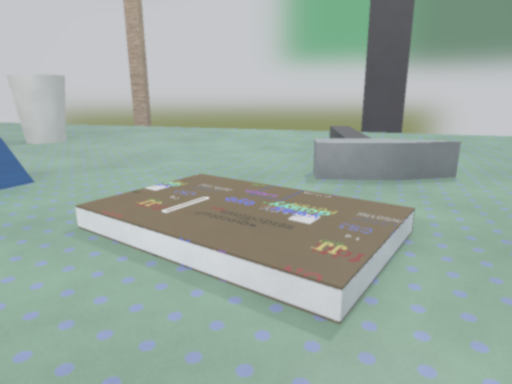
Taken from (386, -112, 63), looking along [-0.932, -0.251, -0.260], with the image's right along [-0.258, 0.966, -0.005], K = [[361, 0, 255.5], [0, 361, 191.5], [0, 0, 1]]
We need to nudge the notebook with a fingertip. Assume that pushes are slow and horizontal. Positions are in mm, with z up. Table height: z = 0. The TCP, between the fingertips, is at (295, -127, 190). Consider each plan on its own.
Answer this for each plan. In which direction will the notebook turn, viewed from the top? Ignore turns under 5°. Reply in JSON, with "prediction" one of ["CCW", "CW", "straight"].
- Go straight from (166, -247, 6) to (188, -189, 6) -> {"prediction": "CW"}
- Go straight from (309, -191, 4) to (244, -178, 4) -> {"prediction": "CW"}
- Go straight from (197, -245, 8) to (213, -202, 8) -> {"prediction": "straight"}
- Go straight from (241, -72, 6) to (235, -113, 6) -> {"prediction": "straight"}
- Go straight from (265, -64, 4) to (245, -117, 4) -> {"prediction": "straight"}
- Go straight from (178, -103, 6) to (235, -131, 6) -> {"prediction": "CW"}
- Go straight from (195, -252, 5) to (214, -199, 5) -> {"prediction": "straight"}
